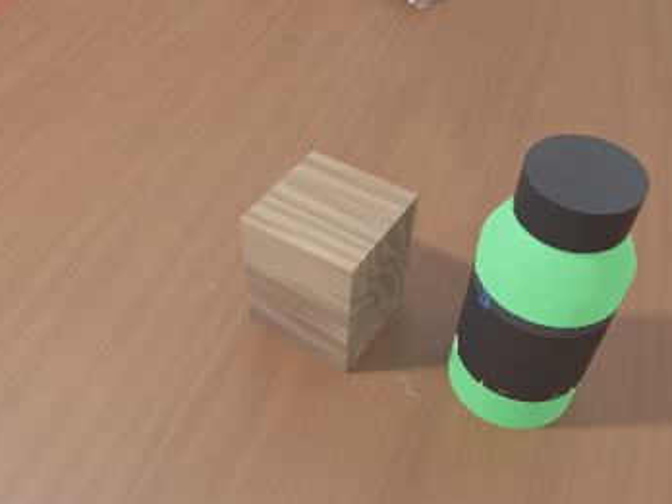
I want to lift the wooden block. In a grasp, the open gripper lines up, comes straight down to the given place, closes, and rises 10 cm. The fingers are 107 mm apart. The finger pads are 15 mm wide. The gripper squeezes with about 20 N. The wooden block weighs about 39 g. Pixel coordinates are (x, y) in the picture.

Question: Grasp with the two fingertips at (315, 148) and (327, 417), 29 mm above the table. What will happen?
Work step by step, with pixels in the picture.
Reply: Way in: clear.
The fingers overlap it by 18 mm from their tips.
Width at the pads: 50 mm
Once gripped, the pads press on it about 10° from head-on.
Weight: about 39 g
Center of mass: (329, 262), 3 mm horizontally from the middle of where it's gripped
The pads can hold that.
Answer: It's held firmly, and lifts cleanly.
